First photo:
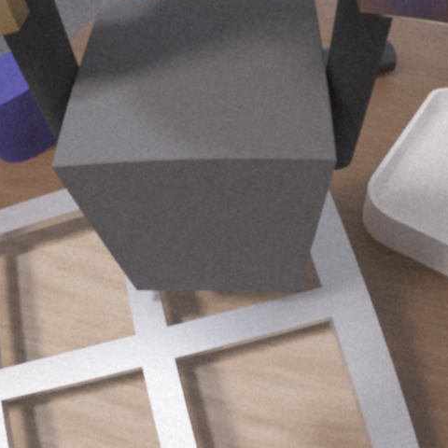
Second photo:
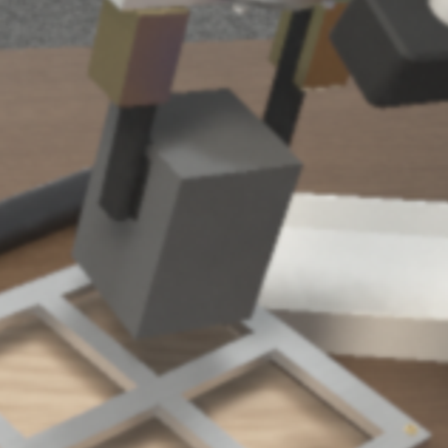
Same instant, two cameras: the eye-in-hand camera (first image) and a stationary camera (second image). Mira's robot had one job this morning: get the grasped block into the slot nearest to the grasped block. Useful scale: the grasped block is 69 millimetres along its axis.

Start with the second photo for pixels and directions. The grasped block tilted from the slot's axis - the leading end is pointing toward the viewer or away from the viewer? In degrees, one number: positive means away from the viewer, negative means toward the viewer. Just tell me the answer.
1

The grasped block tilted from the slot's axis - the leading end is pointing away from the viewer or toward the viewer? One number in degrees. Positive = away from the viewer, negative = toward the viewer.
1

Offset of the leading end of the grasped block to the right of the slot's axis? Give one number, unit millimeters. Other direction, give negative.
-1.8

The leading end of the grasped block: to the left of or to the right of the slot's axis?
Left

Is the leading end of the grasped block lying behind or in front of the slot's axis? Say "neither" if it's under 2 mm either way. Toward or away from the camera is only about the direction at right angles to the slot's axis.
neither

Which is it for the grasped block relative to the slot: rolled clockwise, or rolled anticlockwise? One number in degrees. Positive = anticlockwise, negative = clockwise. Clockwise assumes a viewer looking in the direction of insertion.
-15

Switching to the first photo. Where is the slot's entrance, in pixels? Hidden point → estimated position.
(225, 236)

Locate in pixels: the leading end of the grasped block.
(219, 218)

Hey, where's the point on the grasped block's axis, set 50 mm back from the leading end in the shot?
(205, 118)

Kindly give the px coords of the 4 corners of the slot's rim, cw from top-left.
(139, 192), (277, 159), (322, 287), (166, 327)

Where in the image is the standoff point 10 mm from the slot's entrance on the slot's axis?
(224, 222)

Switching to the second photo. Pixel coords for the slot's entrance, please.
(157, 313)

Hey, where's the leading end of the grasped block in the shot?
(160, 287)

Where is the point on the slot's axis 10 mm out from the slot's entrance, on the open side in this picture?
(164, 292)

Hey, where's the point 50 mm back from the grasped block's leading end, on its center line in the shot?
(193, 176)

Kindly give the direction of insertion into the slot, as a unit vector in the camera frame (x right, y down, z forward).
[-0.20, 0.81, 0.55]

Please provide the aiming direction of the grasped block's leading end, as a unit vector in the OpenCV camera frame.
[-0.20, 0.81, 0.56]

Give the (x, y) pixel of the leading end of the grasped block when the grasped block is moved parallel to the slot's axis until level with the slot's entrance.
(153, 312)

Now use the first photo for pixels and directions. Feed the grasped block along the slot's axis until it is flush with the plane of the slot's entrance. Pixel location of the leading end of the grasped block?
(220, 234)

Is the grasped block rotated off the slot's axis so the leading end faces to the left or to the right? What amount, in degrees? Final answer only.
Right, 1°

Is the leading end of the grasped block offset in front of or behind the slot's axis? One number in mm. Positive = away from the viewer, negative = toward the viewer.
1.0

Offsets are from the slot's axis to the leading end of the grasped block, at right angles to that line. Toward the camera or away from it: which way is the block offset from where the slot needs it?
Away
